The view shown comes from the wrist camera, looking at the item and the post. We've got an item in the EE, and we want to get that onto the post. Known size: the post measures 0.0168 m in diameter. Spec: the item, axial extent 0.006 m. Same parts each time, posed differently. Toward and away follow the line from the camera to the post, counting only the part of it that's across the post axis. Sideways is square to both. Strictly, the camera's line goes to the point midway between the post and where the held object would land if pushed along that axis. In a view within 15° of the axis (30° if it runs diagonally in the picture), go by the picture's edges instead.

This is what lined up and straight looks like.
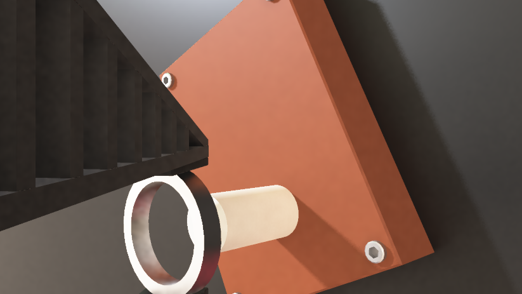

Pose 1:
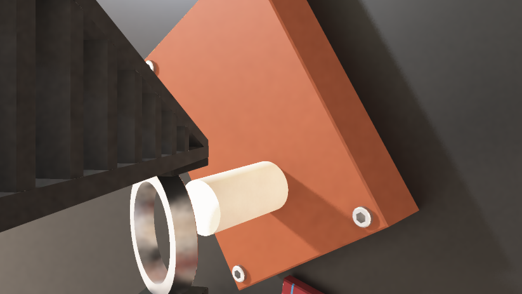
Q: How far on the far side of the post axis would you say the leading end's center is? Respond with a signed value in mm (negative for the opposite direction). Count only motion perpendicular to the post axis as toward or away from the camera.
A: -4.2
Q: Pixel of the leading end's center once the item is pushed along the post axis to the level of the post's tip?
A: [212, 214]

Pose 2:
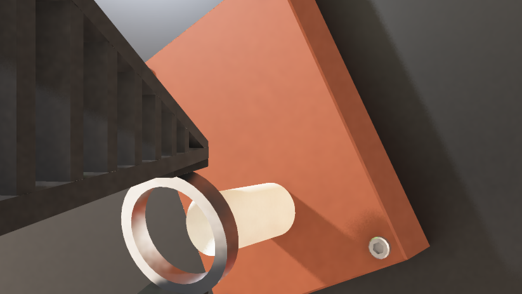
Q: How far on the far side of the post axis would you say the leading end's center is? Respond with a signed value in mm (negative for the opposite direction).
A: 5.0
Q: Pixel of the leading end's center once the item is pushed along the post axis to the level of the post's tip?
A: [195, 224]

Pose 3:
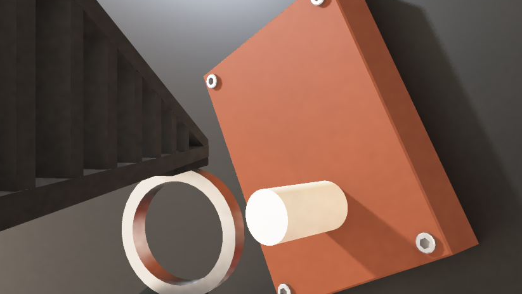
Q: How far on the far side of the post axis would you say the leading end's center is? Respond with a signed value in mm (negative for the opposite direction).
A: 4.5
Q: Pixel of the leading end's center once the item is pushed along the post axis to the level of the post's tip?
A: [254, 216]

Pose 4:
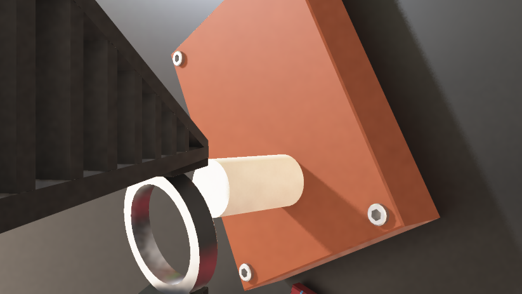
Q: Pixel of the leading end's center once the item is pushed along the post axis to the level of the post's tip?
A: [213, 221]

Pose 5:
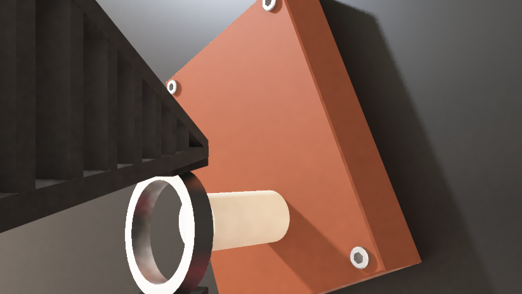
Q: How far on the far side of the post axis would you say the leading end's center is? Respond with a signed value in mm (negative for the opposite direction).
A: -5.2
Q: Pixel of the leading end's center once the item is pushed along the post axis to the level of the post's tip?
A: [208, 227]

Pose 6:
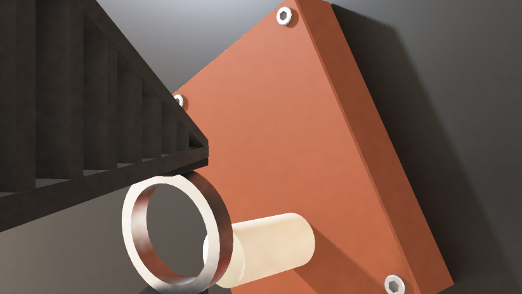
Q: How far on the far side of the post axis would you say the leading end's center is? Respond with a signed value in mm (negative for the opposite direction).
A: 1.8
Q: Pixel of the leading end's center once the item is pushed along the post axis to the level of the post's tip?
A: [211, 222]

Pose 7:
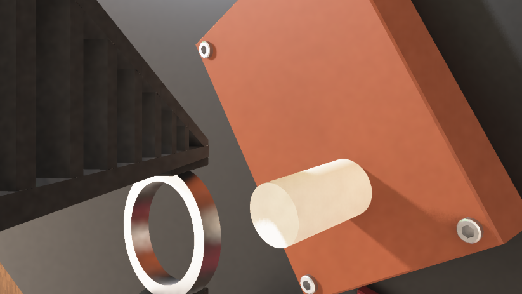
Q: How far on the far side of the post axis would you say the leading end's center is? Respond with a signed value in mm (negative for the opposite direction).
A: 23.3
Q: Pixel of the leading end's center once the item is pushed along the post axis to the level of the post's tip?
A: [214, 217]
